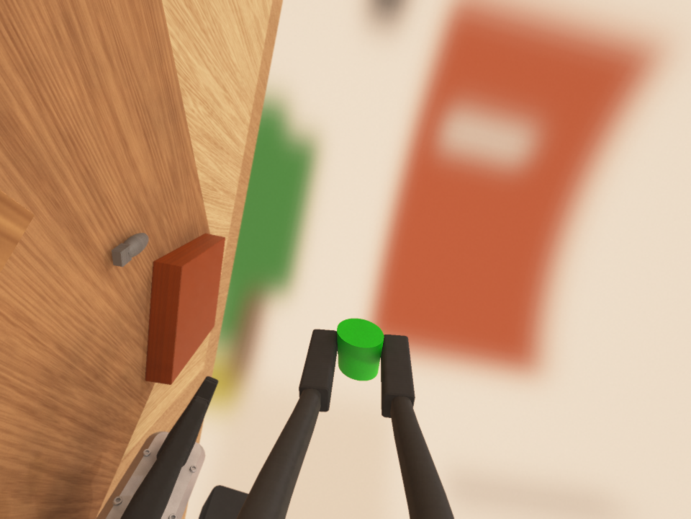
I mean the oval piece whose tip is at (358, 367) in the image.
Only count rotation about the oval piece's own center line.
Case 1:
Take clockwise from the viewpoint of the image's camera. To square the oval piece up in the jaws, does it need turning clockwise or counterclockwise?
Counterclockwise

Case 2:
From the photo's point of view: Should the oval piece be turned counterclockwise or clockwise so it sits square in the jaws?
Counterclockwise

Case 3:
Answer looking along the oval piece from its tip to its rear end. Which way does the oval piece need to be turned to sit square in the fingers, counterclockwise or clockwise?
Clockwise
